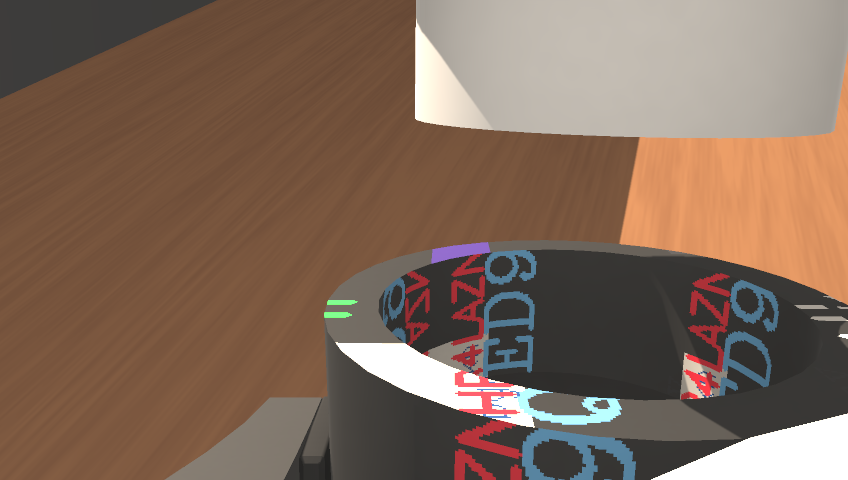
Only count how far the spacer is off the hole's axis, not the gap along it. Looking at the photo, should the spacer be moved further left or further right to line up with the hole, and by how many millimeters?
Further left, 1 mm
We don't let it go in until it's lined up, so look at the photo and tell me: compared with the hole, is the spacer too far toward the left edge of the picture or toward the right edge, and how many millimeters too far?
Toward the right edge, 1 mm
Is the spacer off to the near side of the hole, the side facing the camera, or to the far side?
far
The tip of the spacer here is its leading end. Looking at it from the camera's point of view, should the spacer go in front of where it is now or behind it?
front
